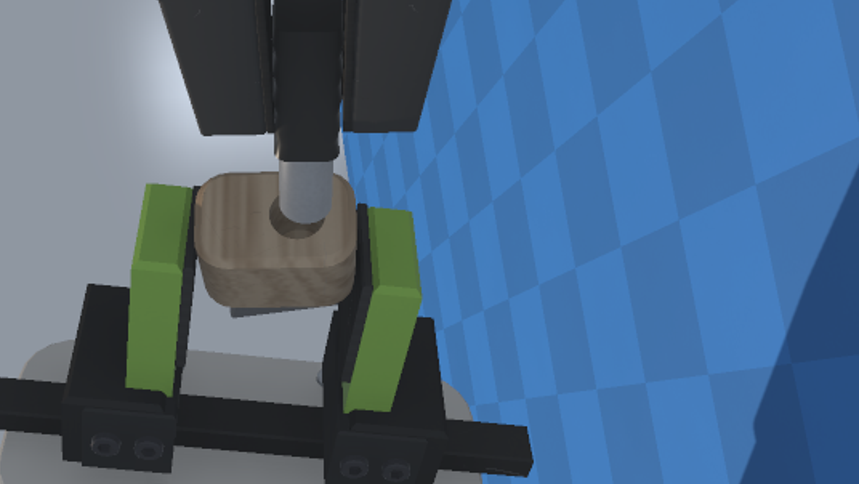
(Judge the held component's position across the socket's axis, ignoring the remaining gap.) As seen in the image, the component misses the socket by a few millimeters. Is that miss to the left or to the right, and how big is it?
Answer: To the right, 1.4 mm

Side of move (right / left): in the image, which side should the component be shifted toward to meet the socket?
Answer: Left

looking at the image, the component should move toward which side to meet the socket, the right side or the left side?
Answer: the left side

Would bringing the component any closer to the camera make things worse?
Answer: Yes

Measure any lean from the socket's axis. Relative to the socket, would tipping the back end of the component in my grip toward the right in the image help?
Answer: No

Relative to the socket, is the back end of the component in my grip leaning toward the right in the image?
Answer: Yes

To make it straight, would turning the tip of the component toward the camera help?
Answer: No

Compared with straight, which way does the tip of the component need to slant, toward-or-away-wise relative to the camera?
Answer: Away from the camera

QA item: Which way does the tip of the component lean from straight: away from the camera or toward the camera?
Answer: The tip leans 16.0° toward the camera.
